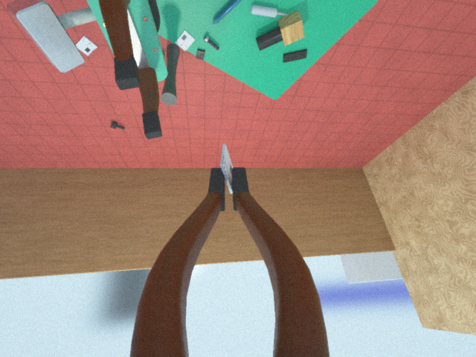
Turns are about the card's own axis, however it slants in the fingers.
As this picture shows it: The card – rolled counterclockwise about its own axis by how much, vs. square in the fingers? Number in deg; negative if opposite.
+15
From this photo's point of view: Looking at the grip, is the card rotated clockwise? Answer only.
no
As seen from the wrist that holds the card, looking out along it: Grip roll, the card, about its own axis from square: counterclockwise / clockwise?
counterclockwise
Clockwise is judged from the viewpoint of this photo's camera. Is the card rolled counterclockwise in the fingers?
yes
